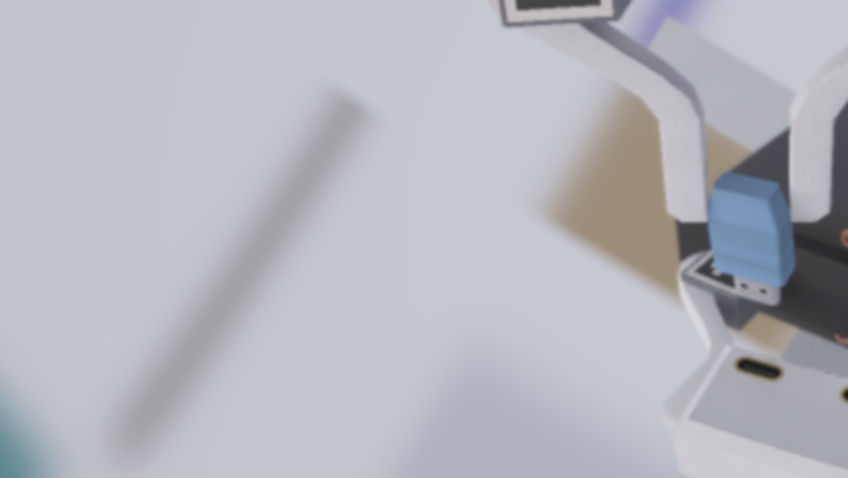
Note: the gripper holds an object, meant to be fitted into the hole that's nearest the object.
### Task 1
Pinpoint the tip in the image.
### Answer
(758, 296)
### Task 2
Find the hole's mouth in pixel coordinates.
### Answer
(759, 368)
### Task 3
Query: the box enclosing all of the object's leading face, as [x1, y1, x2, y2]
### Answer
[736, 287, 780, 305]
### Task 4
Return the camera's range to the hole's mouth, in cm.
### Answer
14.0 cm
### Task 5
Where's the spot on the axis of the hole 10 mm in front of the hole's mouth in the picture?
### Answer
(756, 332)
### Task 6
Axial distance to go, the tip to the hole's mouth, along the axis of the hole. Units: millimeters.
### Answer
17.8 mm
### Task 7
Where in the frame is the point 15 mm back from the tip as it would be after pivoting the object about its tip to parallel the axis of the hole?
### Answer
(754, 229)
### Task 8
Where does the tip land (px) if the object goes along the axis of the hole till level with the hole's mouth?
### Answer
(762, 363)
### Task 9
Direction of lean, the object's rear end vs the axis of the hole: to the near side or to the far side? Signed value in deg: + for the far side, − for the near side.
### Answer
-4
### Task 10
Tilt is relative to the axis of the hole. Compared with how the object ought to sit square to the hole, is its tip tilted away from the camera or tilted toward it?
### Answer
Away from the camera
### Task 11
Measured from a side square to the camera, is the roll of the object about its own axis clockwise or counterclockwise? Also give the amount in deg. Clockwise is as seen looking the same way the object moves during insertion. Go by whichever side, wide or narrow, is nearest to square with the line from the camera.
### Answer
29° clockwise
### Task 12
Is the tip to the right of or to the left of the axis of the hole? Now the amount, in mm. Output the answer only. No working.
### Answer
0.7 mm right
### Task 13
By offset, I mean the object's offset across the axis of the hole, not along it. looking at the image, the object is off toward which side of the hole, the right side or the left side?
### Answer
the right side
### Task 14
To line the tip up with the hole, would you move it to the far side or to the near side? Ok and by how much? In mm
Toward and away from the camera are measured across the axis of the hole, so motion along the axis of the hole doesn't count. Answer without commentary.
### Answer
1.4 mm to the near side
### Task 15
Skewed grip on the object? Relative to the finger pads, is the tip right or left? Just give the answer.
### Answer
Right
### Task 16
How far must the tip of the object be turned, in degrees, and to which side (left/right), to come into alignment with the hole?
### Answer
2 degrees, left
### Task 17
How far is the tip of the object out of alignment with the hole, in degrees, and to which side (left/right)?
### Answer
2 degrees, right
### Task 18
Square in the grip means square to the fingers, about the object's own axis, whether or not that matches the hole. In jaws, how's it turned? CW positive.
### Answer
+24°
